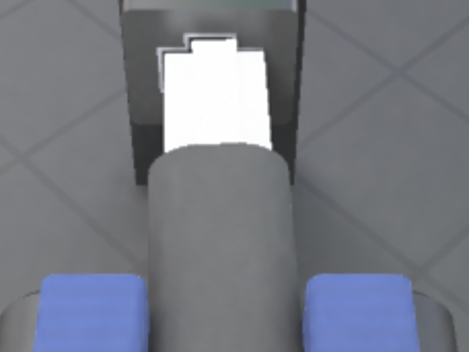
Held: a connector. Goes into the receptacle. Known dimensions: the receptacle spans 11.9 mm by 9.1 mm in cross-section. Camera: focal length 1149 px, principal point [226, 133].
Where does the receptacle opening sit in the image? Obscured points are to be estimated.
[210, 70]

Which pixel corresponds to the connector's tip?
[214, 70]

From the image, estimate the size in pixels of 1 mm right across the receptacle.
8.1

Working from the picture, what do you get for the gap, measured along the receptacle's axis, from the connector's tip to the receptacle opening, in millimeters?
1.6

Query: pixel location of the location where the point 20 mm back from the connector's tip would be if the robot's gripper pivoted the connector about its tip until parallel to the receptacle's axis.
[213, 200]

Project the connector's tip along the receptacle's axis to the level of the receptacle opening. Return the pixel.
[214, 61]

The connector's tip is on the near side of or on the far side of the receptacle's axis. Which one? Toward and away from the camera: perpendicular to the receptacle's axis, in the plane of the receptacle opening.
near side

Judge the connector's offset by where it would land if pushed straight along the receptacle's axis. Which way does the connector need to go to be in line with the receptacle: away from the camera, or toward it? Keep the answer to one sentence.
It needs to go away from the camera.

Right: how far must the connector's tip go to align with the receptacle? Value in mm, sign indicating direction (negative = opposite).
-0.4

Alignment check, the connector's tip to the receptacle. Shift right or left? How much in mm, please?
0.4 mm left

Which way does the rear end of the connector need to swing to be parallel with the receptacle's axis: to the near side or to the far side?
near side

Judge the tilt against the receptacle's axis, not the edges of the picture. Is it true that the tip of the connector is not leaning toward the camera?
No

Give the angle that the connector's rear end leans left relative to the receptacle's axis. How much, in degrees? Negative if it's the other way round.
-2
